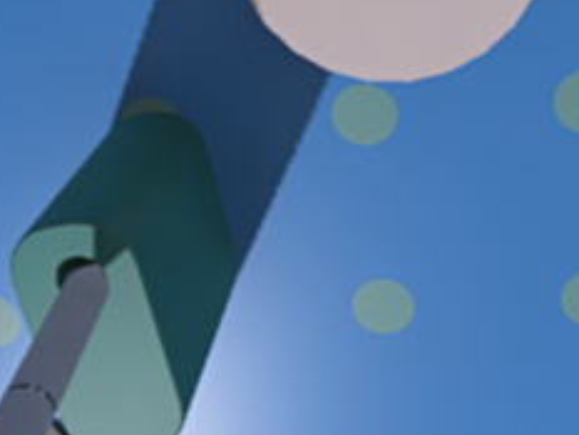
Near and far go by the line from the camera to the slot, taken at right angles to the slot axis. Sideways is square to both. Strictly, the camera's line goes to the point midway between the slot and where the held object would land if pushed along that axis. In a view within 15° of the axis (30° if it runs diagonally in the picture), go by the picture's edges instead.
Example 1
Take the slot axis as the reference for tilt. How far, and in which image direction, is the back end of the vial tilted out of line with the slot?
3° to the right

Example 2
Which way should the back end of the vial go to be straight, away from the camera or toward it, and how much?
Away from the camera, 5 degrees.

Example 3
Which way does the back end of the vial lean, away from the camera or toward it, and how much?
Toward the camera, 5 degrees.

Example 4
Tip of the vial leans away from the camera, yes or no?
Yes

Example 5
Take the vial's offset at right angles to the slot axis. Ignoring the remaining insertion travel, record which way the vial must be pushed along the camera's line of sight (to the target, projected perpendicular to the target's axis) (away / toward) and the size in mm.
Away, 4 mm

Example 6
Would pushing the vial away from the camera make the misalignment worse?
No

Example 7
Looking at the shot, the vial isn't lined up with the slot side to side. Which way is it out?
Right

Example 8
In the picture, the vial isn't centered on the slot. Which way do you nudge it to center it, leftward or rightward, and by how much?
Leftward, 1 mm

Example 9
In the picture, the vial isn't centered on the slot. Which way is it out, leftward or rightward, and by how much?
Rightward, 1 mm
